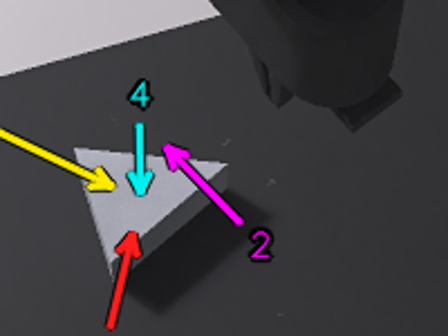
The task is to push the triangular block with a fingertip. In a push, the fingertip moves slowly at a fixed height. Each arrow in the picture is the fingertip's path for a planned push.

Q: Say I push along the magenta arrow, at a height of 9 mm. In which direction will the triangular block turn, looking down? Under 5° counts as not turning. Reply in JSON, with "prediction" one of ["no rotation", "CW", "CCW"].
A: {"prediction": "CCW"}
